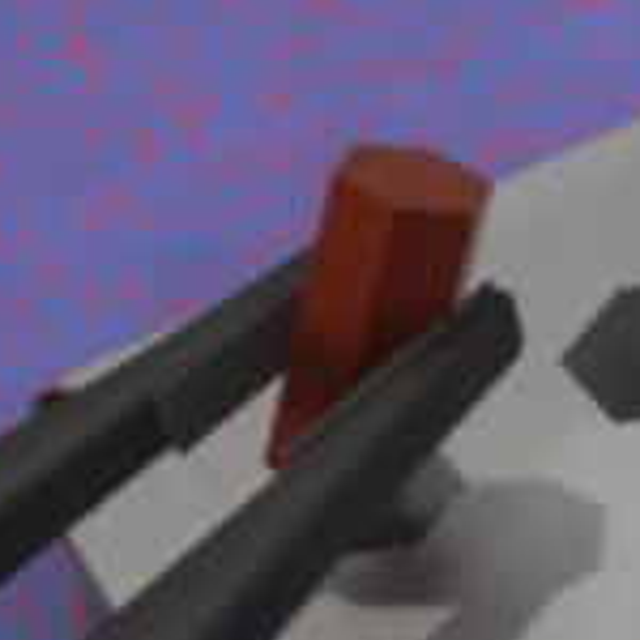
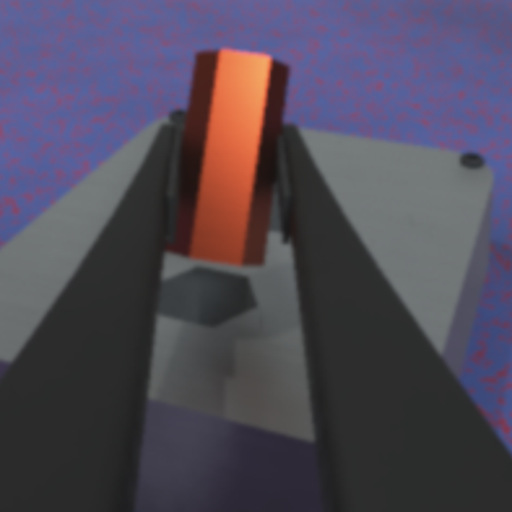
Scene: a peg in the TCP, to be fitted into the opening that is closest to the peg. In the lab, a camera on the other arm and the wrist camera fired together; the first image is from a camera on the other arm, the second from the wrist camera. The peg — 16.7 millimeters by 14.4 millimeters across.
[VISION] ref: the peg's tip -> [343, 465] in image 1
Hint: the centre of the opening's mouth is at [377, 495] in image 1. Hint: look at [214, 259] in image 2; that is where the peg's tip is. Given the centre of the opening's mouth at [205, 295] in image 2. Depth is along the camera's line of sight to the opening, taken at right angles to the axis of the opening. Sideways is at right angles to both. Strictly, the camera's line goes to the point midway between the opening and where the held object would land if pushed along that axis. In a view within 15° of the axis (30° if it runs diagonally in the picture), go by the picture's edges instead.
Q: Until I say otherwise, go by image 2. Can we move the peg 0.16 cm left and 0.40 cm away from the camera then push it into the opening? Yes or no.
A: No. Swing the peg's rear end 8.8 degrees left and 26.0 degrees towards the camera, pivoting on its tip. Roll it 21.2 degrees clockwise, as seen from its rear end. Then make that move, and guide it straight in.

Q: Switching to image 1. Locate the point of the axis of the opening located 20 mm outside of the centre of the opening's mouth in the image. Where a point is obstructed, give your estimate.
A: [334, 359]

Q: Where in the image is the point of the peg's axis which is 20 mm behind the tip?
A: [385, 297]

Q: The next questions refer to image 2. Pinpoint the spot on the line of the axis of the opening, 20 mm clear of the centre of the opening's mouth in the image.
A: [204, 186]

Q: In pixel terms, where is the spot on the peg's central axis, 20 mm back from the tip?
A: [231, 138]

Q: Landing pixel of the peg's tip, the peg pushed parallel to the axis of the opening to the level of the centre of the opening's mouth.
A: [214, 308]

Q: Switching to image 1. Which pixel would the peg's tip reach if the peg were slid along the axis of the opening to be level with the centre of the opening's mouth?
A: [362, 524]

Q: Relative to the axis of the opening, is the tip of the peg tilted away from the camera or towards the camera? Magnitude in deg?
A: 7.8 degrees towards

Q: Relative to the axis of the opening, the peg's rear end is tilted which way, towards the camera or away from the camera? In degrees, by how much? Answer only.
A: 7.8 degrees away
